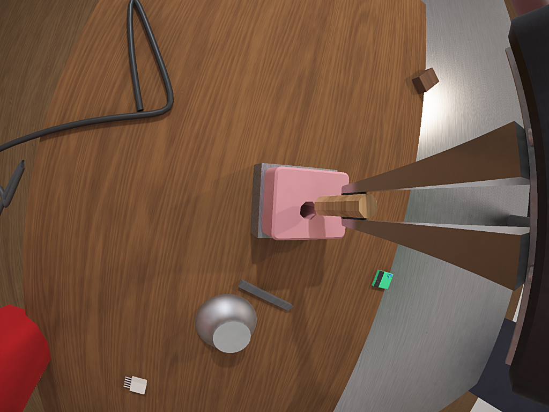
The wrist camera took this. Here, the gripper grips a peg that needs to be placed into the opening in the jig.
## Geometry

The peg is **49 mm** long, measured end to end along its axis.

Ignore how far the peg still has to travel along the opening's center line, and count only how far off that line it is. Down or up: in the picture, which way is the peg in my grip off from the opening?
up
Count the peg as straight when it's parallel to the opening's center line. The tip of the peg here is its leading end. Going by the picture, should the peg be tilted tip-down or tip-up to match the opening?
tip-up
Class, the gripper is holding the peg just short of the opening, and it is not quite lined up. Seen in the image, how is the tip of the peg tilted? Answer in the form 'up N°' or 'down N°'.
down 5°
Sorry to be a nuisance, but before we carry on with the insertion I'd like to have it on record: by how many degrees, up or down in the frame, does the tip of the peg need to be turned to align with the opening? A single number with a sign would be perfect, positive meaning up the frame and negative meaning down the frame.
+5°
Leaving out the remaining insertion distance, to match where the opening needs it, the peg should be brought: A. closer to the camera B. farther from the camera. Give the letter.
A
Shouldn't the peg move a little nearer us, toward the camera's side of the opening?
Yes
